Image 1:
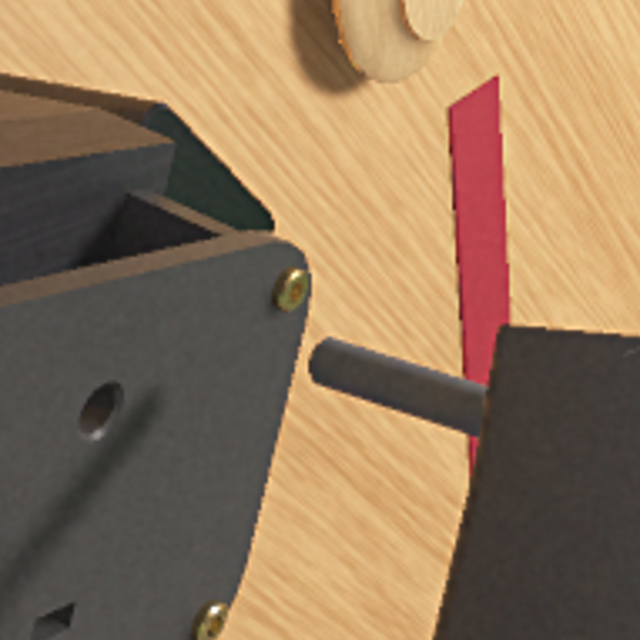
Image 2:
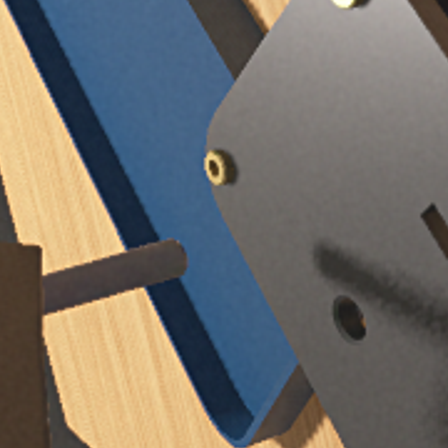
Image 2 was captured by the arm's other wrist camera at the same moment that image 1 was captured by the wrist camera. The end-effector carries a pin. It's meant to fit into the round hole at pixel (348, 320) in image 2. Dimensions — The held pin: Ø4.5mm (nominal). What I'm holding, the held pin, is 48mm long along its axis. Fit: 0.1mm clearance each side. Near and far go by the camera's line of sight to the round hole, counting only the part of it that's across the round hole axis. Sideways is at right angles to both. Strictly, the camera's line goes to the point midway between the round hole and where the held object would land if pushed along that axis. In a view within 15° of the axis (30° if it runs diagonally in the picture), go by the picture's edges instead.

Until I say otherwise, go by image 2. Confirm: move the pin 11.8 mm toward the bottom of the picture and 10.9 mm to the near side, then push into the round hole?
Not yet. Swing the pin's rear end 7° to the near side, pivoting on its tip. Then make that move, and push it straight in.
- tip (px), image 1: [318, 358]
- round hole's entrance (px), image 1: [101, 411]
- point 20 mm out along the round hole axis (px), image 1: [278, 505]
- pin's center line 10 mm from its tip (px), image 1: [410, 388]
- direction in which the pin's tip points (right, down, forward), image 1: [-0.87, -0.17, 0.46]
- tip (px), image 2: [181, 255]
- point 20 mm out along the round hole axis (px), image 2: [196, 364]
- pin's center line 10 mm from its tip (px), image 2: [104, 277]
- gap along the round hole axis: 11.6 mm
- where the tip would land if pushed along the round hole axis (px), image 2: [263, 234]
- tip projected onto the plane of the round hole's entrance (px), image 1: [220, 311]
